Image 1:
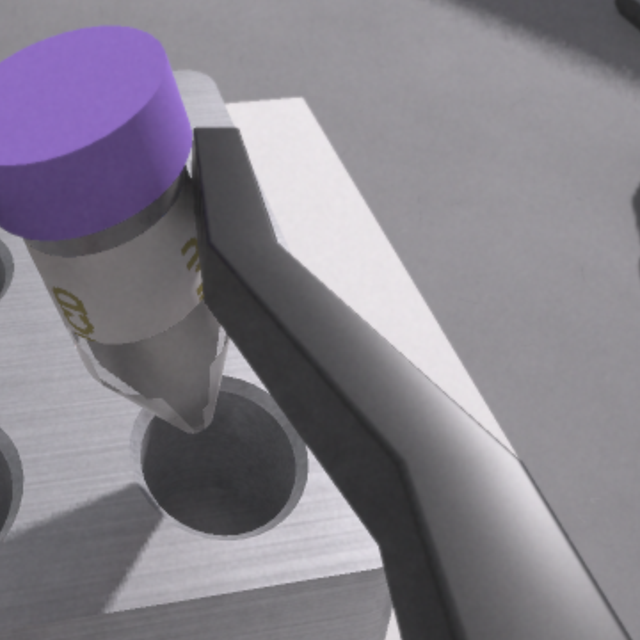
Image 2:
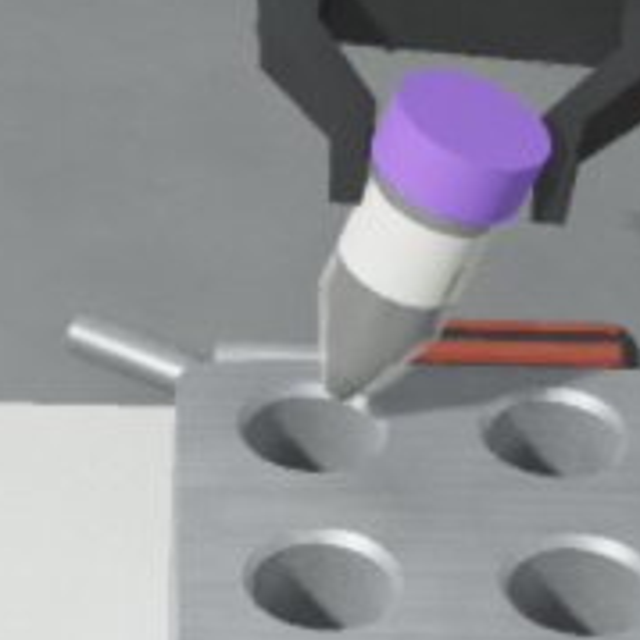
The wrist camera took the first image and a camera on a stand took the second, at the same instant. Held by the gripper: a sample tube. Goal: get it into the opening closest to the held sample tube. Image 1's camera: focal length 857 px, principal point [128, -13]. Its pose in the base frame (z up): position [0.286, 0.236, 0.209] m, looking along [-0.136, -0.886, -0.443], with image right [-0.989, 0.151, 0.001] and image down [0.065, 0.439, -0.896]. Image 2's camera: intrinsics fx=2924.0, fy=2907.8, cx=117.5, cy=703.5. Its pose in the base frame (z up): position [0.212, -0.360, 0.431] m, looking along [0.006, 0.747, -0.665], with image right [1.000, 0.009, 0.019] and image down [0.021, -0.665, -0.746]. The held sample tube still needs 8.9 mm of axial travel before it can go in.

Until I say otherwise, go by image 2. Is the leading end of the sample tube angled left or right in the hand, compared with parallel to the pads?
left
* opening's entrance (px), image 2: [312, 426]
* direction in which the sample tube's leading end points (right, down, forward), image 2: [-0.32, 0.68, 0.66]

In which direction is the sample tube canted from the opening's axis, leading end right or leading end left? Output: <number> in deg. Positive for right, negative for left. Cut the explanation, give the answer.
-18

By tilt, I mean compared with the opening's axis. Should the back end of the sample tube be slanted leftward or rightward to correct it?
It should be slanted leftward.
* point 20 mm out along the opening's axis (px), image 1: [223, 372]
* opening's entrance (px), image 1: [218, 449]

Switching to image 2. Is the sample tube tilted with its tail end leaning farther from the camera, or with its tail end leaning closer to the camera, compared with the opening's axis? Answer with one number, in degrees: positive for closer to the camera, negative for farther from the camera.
1
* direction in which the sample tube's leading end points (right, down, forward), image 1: [0.30, 0.85, 0.43]
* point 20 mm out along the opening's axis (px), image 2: [318, 348]
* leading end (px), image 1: [195, 415]
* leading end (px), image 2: [336, 395]
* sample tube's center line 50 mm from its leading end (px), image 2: [430, 206]

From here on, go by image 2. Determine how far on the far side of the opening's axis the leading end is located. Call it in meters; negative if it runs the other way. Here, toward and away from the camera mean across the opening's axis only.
-0.0004

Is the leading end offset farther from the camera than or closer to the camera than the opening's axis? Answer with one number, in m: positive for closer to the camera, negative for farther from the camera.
0.0004
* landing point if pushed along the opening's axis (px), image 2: [333, 429]
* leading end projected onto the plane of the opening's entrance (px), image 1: [193, 448]
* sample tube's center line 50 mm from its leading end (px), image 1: [105, 202]

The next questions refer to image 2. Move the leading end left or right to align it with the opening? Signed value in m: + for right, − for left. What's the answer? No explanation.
-0.0044

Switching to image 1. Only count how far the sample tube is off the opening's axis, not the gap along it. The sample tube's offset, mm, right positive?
-4.4 mm

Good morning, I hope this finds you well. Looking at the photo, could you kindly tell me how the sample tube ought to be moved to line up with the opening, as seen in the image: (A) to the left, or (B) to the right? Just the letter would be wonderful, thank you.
B
